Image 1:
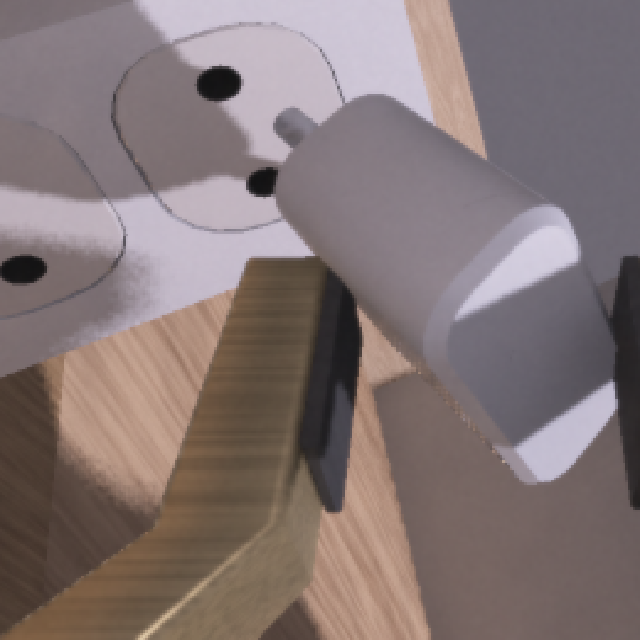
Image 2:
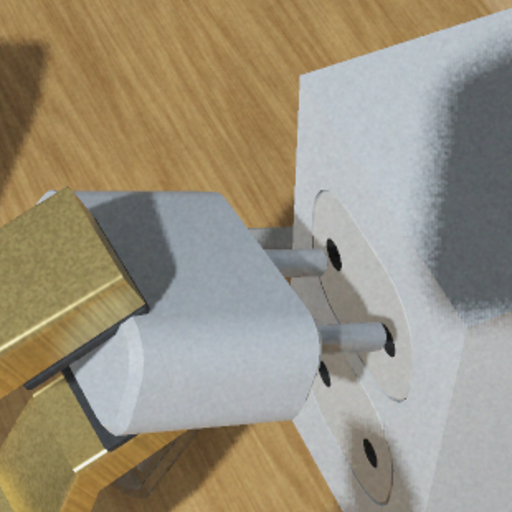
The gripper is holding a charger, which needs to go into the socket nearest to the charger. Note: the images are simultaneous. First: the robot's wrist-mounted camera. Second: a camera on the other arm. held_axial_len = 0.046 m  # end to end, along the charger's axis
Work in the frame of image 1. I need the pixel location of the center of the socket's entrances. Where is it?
(244, 136)

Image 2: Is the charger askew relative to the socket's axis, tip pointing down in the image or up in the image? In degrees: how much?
down, 14°

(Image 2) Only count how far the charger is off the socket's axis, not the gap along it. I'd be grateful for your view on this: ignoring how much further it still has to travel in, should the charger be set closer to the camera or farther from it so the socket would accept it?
farther

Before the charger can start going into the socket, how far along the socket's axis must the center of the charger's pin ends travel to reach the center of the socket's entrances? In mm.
5.0 mm

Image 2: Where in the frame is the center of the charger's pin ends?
(350, 298)

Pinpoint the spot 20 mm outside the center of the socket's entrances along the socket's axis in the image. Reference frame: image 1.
(260, 241)

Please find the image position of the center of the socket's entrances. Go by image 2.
(359, 296)

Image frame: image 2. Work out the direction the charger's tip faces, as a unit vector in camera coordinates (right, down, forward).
[0.87, -0.08, 0.48]

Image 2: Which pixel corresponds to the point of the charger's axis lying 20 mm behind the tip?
(236, 302)

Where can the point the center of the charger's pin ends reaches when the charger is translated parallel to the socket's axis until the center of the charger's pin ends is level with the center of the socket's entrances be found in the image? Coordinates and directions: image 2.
(379, 287)

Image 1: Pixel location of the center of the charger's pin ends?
(319, 165)

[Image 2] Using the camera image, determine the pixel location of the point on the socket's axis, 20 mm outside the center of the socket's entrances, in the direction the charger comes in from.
(246, 337)

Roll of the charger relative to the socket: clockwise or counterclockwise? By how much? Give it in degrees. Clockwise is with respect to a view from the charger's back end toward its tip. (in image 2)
counterclockwise, 10°

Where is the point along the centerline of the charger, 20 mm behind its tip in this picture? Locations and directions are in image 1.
(402, 237)

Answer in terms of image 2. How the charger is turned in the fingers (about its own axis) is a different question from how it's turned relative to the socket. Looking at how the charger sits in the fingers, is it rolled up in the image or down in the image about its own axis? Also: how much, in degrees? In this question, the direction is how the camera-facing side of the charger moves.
up, 23°

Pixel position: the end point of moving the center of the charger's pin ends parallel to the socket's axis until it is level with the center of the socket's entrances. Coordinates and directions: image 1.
(313, 142)

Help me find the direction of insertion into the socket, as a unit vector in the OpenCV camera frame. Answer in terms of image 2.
[0.92, -0.35, 0.21]

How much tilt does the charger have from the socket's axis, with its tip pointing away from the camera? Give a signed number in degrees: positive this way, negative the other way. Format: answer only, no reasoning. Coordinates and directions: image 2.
17

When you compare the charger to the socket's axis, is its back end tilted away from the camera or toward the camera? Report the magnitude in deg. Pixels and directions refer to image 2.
toward, 17°

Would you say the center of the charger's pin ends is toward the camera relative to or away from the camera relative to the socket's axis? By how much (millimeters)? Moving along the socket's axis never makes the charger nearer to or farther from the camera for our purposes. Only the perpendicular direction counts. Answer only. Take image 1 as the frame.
away, 4.0 mm

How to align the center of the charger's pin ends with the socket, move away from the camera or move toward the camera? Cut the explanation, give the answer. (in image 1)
toward

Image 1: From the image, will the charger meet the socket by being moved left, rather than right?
Yes
